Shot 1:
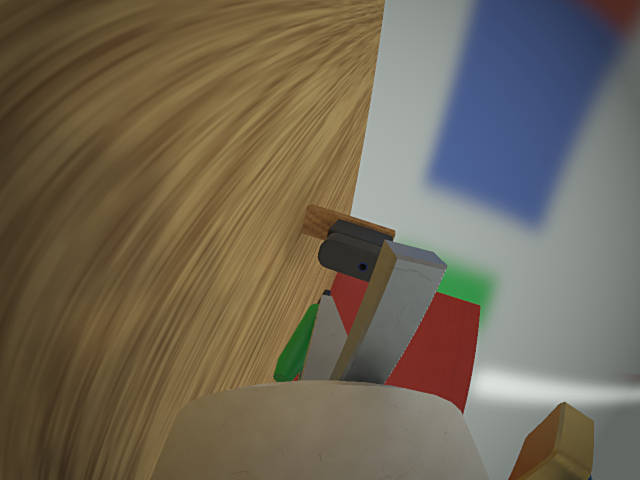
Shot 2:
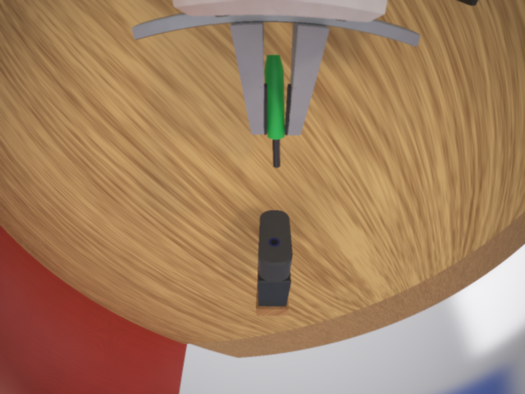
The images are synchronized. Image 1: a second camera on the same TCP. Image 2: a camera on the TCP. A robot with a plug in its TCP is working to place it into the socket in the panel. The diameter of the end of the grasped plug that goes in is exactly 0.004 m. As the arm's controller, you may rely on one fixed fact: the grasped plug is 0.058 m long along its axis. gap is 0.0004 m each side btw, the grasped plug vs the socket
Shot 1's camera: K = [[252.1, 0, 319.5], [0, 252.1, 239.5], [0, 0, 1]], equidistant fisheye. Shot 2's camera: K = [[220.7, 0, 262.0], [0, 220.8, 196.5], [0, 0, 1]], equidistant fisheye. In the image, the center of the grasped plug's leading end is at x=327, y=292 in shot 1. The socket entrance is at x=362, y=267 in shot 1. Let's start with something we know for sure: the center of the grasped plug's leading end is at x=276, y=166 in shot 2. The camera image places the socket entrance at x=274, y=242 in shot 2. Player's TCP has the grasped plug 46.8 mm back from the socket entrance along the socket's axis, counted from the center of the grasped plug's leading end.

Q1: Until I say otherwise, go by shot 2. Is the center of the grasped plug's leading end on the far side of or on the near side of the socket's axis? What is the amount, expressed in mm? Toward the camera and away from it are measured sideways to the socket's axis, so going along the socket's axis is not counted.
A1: 13.2 mm to the far side
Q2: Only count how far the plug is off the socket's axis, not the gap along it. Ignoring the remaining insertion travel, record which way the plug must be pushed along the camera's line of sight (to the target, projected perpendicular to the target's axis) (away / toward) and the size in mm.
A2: Toward, 13.2 mm
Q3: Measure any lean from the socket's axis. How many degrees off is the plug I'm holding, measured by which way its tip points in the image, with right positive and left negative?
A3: 2.7°
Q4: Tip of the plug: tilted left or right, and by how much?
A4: Right by 2.7°
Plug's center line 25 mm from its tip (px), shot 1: x=312, y=321
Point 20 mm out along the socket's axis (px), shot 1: x=359, y=279
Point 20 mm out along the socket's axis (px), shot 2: x=275, y=219
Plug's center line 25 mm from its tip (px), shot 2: x=275, y=123
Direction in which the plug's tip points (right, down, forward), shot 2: [0.05, 0.78, 0.62]
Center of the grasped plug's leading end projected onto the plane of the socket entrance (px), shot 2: x=274, y=227
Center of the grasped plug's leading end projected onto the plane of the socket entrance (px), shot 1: x=343, y=260
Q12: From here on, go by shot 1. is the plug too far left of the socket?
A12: yes
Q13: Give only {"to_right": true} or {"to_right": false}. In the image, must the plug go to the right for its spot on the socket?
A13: {"to_right": true}
